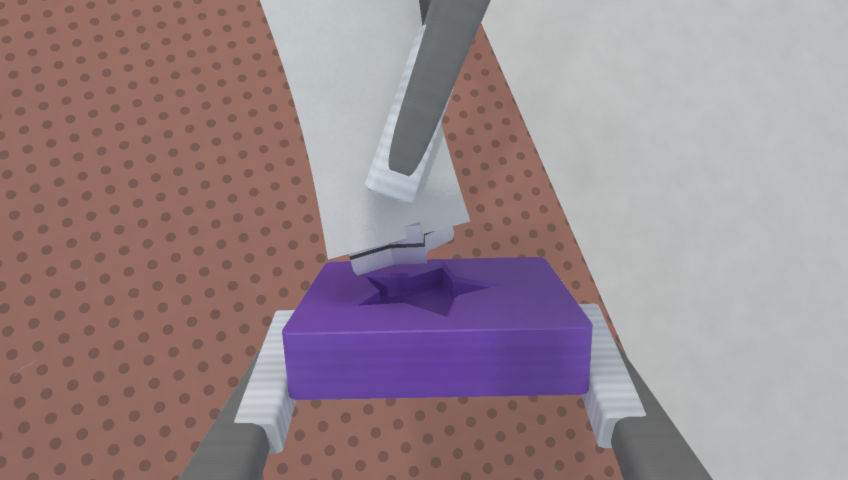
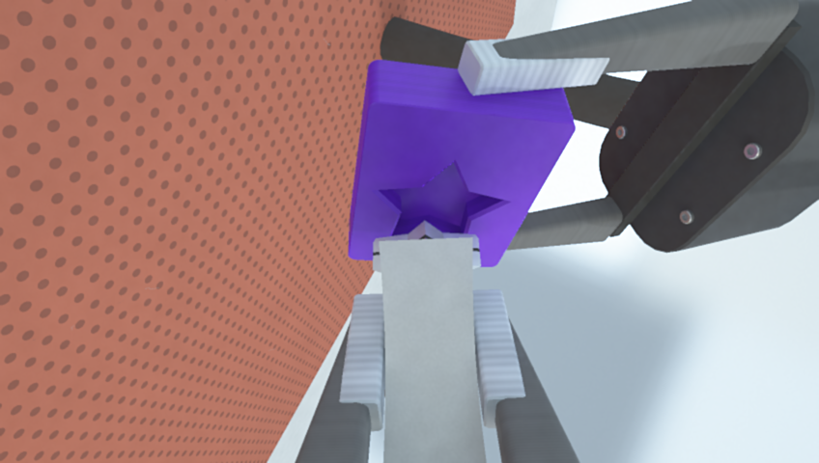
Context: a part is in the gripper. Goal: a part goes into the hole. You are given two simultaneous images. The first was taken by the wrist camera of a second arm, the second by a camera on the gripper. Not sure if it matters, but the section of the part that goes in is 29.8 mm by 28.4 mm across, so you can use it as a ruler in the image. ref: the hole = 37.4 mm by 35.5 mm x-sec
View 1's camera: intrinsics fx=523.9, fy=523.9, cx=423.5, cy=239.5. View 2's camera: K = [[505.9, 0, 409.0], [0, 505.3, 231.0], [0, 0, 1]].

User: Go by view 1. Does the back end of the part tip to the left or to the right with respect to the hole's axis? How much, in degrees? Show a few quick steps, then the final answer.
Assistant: Tip at (399, 253)
50 mm back along its center line: (351, 58)
If it were straight, that would be at (390, 54)
The difference has a component of 38.9 px to the left
At about 4.18 px/mm, that's 38.9 / 4.18 = 9.3 mm
Its back end leans asin(9.3 / 50) = 11° that way, so its tip points to the right
Answer: 11 degrees left

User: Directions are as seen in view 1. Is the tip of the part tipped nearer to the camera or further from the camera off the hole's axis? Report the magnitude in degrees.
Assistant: 0 degrees

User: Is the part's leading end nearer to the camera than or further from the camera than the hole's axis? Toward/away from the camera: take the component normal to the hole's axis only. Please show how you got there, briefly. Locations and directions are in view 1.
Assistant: View 1: tip at (399, 253), hole at (420, 286)
View 2: tip at (425, 242), hole at (437, 210)
Let g be the gap along the axis, d the offset away from view 1's camera, and s the offset to the right in view 1
s ≈ -5.3 mm
In view 1 it looks 8.7 mm out along the axis: 0.94 g + 0.34 d + 0.01 s = 8.7
In view 2 it looks -4.4 mm across the axis (right is positive): -0.98 d + 0.22 s = -4.4
Solving: g = 8.1 mm, d = 3.3 mm
Answer: further

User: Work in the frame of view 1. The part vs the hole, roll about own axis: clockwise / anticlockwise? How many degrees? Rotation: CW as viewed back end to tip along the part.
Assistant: 13 degrees anticlockwise

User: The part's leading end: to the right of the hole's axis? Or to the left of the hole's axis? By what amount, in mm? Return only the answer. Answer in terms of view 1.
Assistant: 5.3 mm left
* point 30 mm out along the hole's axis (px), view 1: (416, 172)
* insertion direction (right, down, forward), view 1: [0.03, 0.97, 0.26]
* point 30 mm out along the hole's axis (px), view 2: (446, 301)
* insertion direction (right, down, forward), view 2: [-0.04, -0.81, 0.58]
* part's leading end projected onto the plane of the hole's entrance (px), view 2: (424, 220)
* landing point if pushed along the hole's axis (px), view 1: (400, 282)
